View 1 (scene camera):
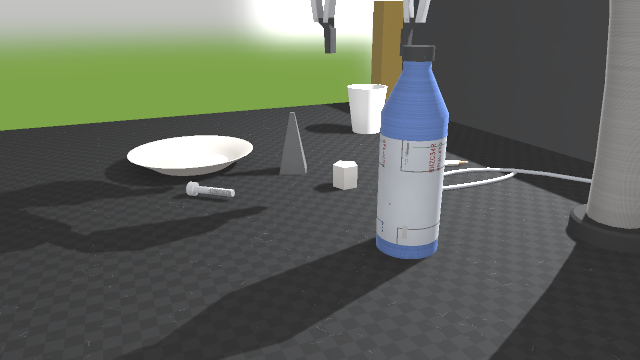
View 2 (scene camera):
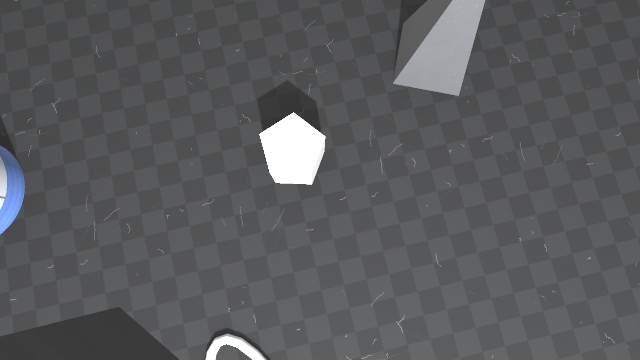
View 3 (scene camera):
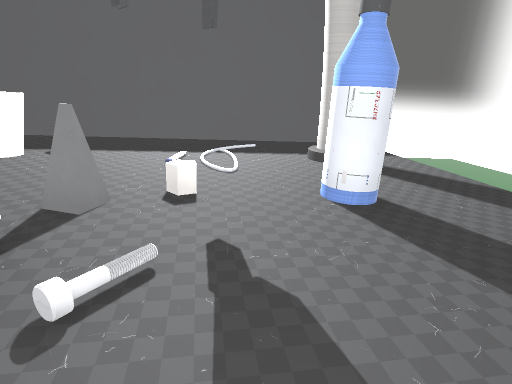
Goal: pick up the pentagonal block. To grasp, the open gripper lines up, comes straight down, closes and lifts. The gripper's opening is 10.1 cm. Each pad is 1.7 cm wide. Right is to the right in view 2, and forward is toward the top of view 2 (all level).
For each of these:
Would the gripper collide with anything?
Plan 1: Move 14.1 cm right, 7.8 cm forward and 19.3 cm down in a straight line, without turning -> Yes
